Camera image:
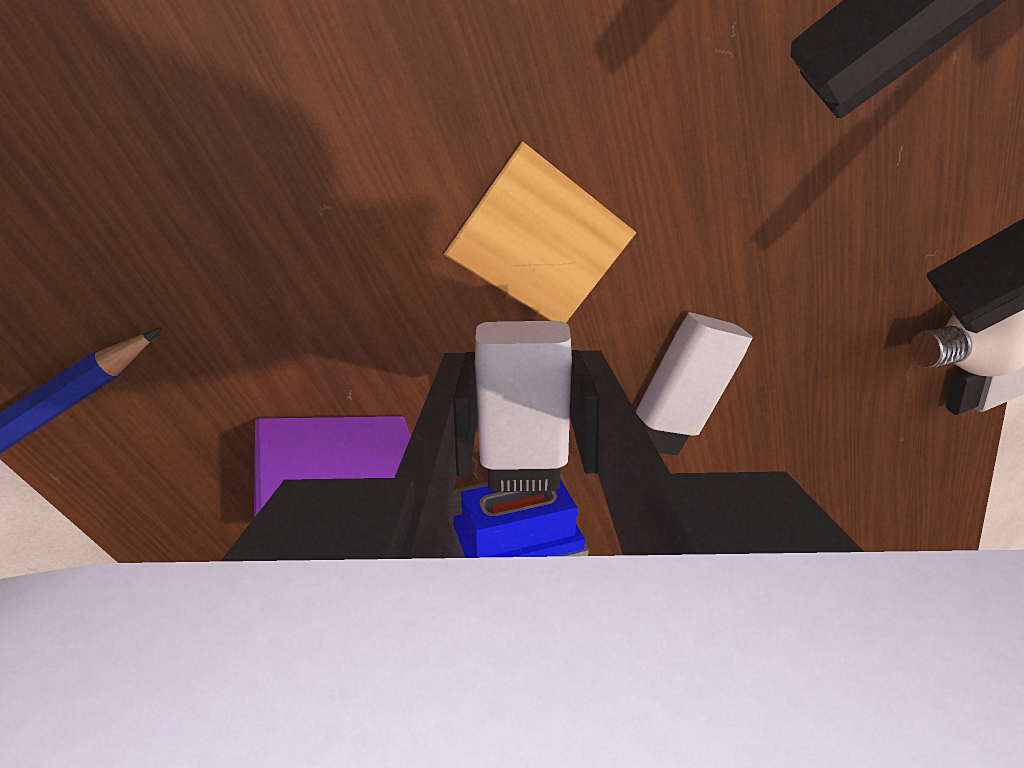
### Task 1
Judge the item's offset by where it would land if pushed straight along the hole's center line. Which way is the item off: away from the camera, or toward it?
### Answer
toward
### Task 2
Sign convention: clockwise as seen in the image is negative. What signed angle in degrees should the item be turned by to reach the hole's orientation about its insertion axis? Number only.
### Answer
18
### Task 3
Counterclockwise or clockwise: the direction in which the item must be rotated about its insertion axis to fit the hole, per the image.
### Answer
counterclockwise
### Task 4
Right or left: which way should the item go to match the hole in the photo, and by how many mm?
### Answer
Left, 1.3 mm
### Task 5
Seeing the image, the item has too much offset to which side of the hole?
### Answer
The right
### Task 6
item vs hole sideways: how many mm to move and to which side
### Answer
1.3 mm, left
